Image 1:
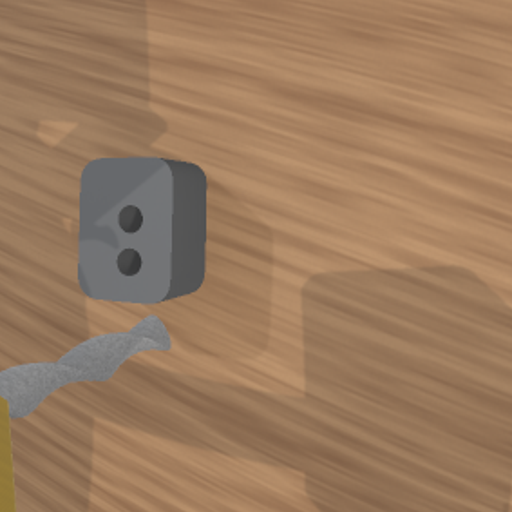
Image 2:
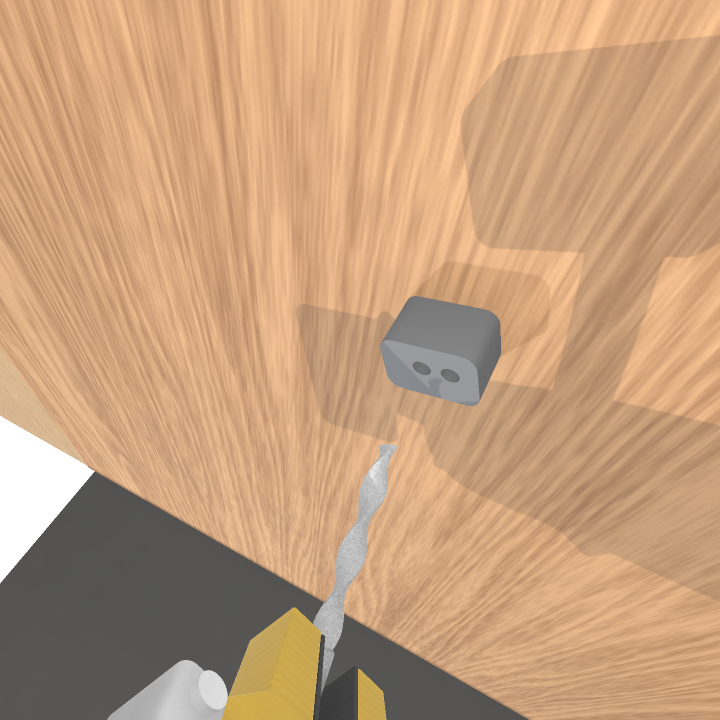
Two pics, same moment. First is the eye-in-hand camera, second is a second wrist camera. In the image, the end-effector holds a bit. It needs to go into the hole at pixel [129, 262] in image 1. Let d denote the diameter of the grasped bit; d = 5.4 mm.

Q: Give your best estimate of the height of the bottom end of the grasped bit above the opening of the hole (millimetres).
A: 41.7

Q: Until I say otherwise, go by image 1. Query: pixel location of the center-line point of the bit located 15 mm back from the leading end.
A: (88, 363)

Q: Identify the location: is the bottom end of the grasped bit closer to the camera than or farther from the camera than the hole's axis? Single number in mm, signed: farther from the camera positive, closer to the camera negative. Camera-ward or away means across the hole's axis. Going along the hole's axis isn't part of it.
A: -24.4

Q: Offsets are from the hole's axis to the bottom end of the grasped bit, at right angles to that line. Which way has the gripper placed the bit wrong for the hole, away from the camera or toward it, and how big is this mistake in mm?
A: Toward the camera, 24.4 mm.

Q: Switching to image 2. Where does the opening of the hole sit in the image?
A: (450, 375)

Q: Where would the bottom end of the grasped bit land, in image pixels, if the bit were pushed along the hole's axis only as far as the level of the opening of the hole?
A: (461, 311)

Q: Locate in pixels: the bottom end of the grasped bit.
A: (388, 446)

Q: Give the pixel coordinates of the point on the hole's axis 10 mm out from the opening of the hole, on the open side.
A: (436, 402)

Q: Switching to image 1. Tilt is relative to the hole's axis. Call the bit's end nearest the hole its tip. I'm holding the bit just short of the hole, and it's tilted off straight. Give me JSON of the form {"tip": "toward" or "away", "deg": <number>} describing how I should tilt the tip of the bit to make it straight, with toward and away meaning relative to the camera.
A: {"tip": "away", "deg": 9}

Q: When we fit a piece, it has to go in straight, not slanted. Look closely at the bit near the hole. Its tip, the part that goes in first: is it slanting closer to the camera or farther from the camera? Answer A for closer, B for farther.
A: A

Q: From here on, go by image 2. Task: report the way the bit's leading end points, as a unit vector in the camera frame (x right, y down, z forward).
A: [0.32, -0.82, 0.47]

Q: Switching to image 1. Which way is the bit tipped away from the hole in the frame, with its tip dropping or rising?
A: rising

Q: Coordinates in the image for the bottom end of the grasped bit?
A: (159, 332)

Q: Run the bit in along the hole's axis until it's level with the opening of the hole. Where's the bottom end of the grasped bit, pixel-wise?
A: (253, 296)

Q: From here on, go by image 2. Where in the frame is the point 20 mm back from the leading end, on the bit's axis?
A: (356, 539)
